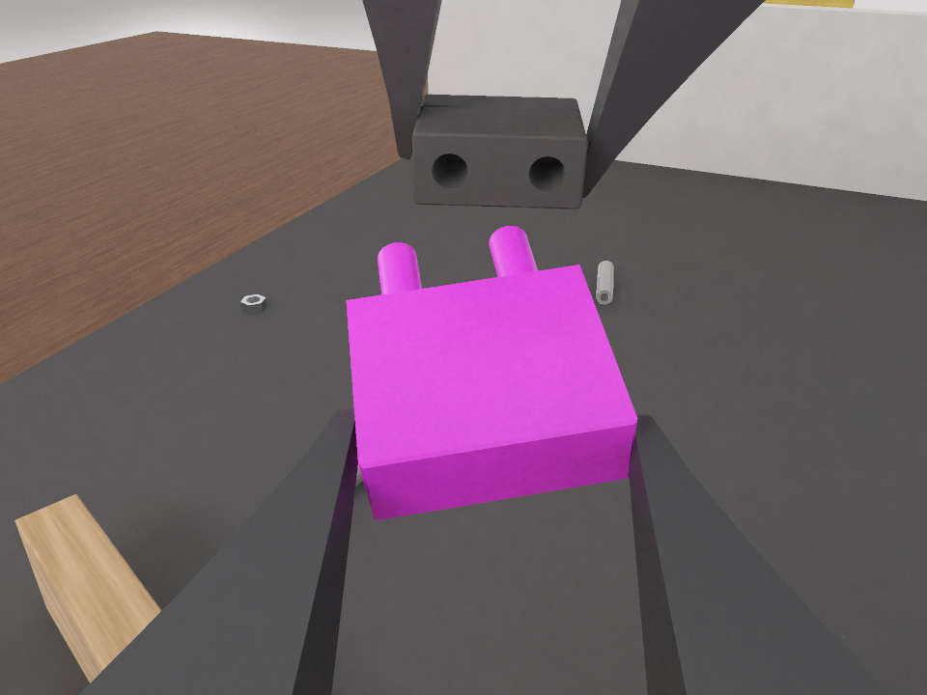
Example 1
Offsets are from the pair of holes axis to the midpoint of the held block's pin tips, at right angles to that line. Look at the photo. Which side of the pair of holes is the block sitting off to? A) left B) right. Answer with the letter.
A

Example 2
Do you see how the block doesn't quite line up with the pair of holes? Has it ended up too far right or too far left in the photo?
It's ended up too far left.

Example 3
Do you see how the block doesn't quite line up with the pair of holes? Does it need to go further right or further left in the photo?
It needs to go further right.

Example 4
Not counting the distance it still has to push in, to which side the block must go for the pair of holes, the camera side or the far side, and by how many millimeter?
To the camera side, 2.8 mm.

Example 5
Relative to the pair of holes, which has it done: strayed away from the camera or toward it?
away

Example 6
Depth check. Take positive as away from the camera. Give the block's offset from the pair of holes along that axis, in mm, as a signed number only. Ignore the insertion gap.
+2.8

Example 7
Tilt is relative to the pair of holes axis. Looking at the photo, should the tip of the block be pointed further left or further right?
It should be pointed further right.

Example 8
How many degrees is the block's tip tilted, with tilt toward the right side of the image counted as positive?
-11.5°

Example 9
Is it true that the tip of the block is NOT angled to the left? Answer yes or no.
no

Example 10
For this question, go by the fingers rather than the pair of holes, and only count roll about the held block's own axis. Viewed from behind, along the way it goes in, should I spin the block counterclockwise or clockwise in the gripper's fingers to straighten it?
clockwise

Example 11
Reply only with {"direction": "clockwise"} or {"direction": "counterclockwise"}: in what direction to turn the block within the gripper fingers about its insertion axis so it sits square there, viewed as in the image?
{"direction": "clockwise"}

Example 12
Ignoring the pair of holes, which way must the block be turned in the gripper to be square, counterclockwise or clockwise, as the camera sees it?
It must be turned clockwise in the gripper.

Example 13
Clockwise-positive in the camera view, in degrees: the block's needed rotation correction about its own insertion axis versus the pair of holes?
5.6°

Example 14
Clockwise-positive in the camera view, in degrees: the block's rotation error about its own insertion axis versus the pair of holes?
-5.6°

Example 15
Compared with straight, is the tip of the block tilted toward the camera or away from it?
The tip is tilted 13.1° toward the camera.

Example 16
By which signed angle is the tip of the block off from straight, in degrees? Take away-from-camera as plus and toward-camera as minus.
-13.1°
